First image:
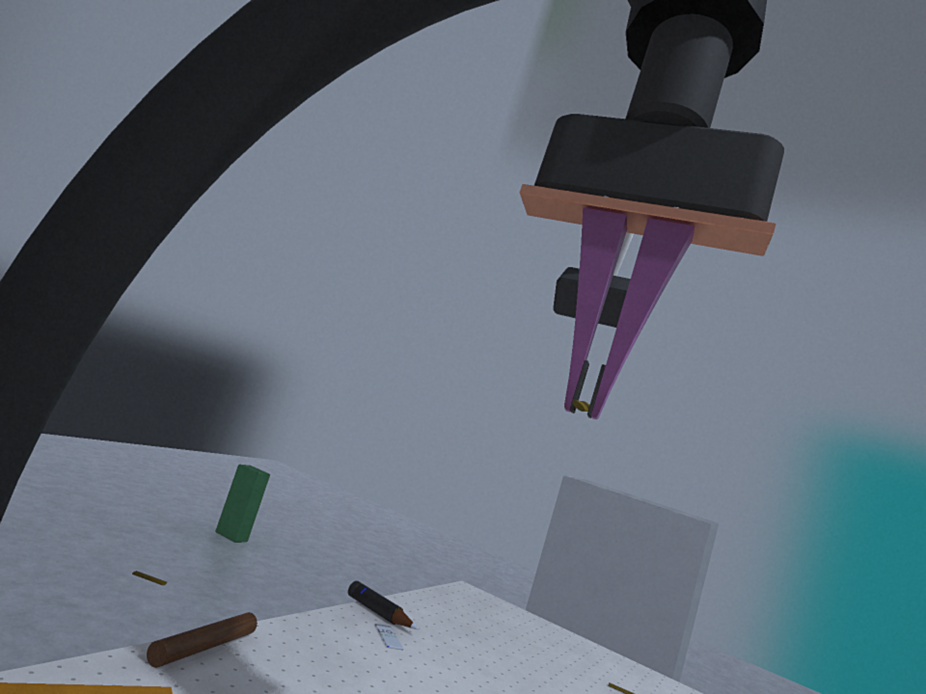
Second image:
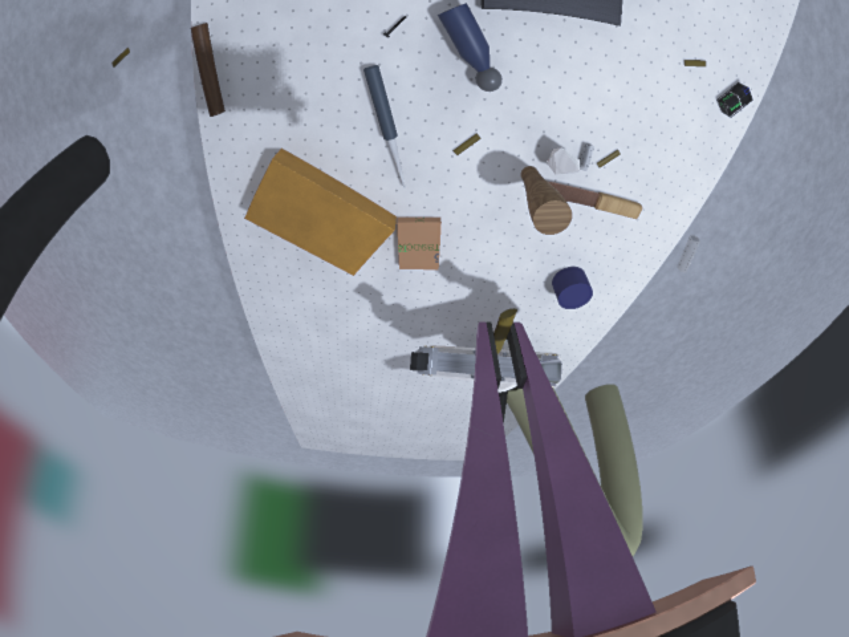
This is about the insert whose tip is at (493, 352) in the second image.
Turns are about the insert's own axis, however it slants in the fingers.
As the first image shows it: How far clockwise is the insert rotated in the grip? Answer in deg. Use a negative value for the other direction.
27
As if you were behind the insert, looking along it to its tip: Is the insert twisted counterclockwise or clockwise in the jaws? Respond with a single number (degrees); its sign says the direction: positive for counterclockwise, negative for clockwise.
27
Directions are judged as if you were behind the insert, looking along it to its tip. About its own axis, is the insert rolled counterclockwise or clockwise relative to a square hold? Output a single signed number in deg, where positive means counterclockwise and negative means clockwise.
27
